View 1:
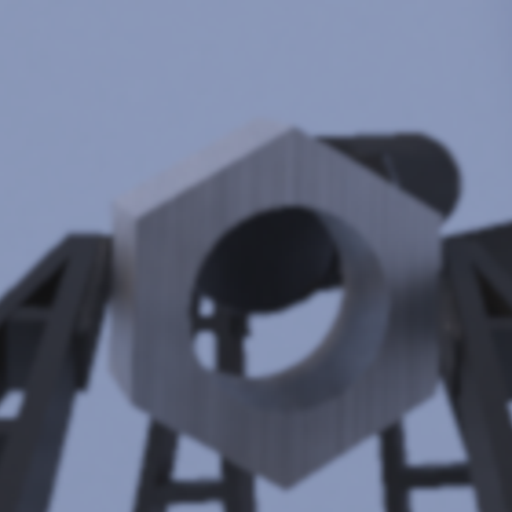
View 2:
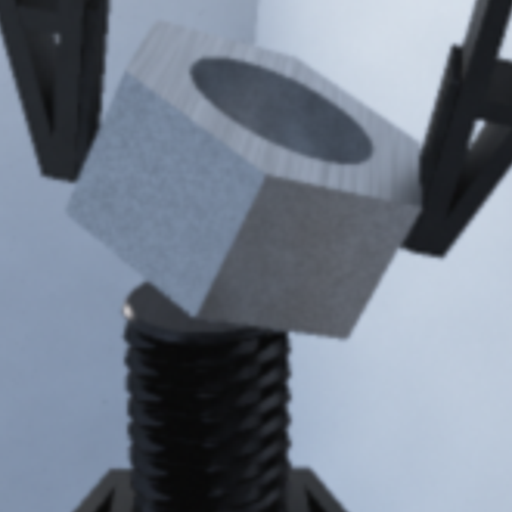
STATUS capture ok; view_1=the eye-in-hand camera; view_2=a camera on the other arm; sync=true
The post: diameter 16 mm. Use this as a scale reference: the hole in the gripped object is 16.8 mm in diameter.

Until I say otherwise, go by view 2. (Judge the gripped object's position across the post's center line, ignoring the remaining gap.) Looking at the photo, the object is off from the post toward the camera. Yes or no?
Yes
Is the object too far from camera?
No
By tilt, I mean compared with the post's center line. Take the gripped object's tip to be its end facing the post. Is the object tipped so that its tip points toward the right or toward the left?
Its tip points toward the left.
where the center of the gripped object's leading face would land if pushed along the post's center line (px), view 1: [268, 275]
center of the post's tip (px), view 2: [206, 298]
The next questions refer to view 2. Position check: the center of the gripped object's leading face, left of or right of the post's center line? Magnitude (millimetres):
right, 1 mm
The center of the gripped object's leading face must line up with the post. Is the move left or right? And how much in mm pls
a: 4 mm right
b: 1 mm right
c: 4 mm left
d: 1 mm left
d
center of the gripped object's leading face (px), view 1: [252, 282]
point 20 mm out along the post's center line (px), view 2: [201, 86]
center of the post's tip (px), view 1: [253, 235]
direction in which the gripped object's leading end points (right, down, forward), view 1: [-0.26, 0.02, 0.97]
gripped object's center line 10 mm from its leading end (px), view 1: [279, 301]
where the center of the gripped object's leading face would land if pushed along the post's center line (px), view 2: [218, 316]
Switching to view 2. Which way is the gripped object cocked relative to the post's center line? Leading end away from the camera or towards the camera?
away
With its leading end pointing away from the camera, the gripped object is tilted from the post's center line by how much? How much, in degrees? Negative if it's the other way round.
6
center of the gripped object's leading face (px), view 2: [217, 242]
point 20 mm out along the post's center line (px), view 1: [202, 251]
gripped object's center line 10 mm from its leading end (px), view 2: [264, 145]
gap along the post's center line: 7 mm
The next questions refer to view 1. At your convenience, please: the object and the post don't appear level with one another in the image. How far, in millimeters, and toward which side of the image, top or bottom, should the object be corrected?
Toward the top, 4 mm
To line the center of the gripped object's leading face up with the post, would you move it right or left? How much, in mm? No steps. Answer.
left, 1 mm
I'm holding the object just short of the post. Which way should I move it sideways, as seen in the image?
Left.
